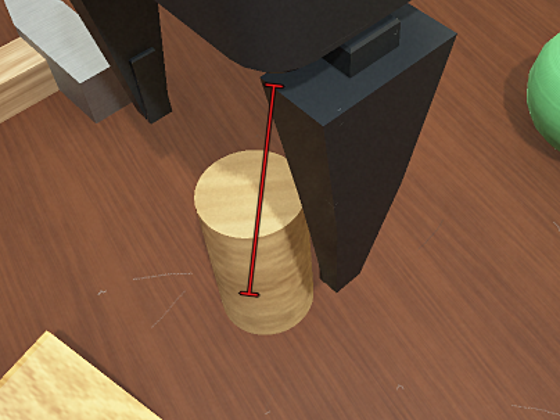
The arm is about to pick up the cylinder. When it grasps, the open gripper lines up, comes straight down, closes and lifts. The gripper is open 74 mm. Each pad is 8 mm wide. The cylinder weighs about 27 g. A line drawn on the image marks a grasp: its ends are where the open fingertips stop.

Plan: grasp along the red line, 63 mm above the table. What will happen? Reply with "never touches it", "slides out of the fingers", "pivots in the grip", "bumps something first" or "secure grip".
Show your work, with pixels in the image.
Open fingertips: [249, 294] and [274, 85]
Way in: clear.
Between the pads: nothing. They close 5 mm short of it.
Answer: never touches it
